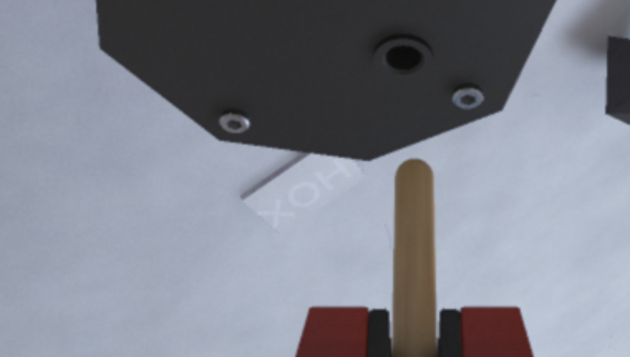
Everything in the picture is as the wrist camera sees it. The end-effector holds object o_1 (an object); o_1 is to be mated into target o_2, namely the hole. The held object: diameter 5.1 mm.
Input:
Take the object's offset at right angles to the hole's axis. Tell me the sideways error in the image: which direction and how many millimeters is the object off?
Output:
Right, 1.6 mm
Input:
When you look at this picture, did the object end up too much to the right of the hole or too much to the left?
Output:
right
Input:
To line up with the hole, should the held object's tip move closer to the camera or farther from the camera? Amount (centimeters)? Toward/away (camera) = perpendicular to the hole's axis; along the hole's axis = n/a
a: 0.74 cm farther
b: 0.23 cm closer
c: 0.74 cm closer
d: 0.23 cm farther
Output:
d
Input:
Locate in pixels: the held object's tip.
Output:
[414, 162]
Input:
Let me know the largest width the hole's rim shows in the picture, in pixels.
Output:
36 px
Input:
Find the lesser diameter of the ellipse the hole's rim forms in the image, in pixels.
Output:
25 px
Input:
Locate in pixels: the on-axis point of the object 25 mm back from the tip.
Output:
[414, 342]
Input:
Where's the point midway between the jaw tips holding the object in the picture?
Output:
[414, 353]
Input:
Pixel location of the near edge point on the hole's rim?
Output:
[403, 47]
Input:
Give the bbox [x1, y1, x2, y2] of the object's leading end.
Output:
[405, 157, 423, 167]
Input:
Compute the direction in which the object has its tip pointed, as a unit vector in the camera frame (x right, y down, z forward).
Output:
[0.00, -0.76, 0.65]
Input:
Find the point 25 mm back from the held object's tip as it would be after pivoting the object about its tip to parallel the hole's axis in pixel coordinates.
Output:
[414, 342]
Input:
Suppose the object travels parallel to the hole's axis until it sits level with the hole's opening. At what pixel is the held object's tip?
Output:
[414, 49]
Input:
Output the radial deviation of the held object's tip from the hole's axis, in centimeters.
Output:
0.28 cm
